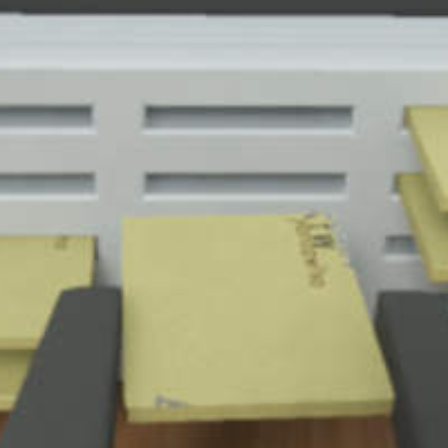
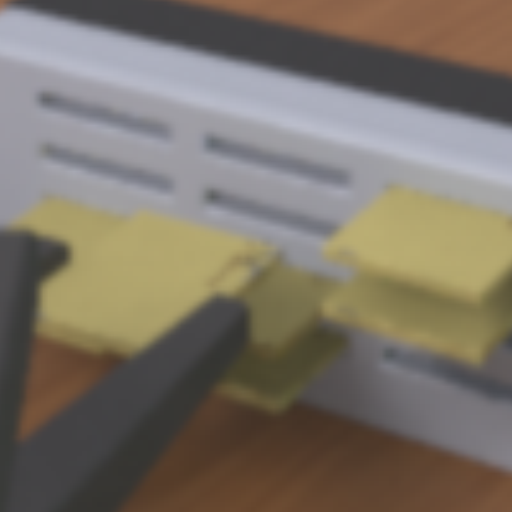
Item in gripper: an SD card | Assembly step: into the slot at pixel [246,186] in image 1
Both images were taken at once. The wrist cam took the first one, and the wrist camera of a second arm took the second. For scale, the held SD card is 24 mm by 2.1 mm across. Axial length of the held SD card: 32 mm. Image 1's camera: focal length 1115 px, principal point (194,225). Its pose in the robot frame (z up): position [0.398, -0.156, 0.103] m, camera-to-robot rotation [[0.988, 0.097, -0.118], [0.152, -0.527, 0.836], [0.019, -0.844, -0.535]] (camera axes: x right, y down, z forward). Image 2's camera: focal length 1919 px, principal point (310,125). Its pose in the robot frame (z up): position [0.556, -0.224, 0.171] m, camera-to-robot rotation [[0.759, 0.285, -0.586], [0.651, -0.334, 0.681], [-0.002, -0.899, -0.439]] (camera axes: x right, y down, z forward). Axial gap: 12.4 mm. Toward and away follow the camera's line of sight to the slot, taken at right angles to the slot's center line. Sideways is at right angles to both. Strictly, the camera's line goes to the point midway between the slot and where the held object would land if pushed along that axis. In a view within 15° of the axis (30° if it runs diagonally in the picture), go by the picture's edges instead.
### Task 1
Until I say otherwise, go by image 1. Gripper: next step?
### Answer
Tilt the SD card's tail end 2° to the left, pivoting on its leading end. Move the SD card 3 mm to the right and 3 mm further from the camera. Then slide it straight in.
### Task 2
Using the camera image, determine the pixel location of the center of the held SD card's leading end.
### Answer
(227,222)
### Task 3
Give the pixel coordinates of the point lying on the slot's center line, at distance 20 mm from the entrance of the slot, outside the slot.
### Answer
(258,279)
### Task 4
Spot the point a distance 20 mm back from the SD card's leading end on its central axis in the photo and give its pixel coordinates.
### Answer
(246,329)
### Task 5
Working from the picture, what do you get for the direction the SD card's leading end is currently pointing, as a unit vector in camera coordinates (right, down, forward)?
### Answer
[-0.07, -0.53, 0.85]
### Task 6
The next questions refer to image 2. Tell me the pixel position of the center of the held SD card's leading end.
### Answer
(212,234)
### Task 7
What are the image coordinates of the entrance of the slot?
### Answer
(274,218)
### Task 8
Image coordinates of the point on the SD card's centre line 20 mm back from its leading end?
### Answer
(137,296)
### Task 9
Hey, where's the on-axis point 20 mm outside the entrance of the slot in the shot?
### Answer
(201,277)
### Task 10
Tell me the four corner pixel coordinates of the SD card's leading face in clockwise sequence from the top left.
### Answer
(142,209), (285,247), (285,260), (142,221)
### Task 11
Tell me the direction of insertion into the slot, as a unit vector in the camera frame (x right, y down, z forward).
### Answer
[0.50, -0.38, 0.78]
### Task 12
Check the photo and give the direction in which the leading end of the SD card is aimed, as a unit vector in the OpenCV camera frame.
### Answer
[0.47, -0.38, 0.80]
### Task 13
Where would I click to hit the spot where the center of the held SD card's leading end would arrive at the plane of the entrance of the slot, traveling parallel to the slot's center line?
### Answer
(257,199)
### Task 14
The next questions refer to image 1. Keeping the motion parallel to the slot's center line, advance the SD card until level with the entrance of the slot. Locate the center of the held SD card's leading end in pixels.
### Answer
(222,168)
